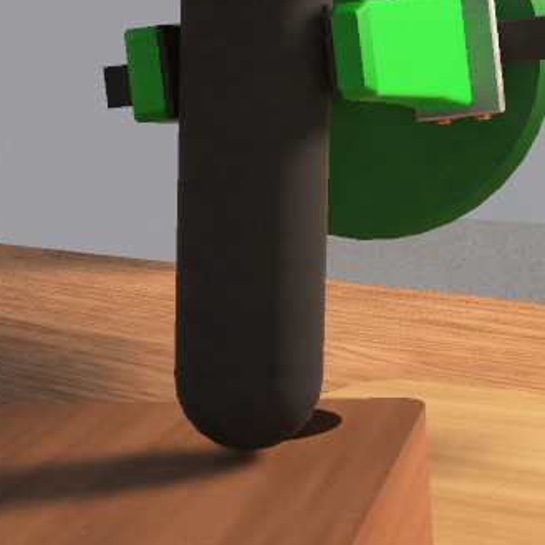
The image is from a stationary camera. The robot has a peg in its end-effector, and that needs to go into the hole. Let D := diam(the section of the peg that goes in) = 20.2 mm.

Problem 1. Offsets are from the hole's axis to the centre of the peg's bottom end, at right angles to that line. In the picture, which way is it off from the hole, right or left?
left

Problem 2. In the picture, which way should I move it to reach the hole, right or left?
right

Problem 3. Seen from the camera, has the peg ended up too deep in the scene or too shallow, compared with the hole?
Too shallow

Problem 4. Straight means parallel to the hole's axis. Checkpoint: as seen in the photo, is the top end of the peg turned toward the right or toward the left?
right

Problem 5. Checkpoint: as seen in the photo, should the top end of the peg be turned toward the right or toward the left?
left
